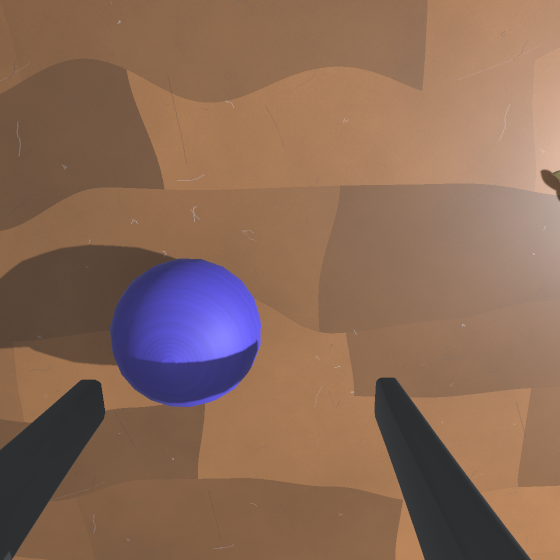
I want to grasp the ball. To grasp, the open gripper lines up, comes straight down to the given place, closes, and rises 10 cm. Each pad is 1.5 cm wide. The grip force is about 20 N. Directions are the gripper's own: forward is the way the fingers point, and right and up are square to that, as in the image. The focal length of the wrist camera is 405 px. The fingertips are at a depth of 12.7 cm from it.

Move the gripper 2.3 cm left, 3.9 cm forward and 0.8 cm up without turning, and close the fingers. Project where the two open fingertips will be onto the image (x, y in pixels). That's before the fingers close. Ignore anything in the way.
[83, 327] and [296, 326]

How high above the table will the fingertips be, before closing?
2.3 cm

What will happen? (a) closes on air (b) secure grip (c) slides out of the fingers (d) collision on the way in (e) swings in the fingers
b

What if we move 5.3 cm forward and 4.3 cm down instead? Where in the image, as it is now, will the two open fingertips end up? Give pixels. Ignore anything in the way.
[163, 415] and [344, 414]

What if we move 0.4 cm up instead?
[101, 386] and [375, 384]
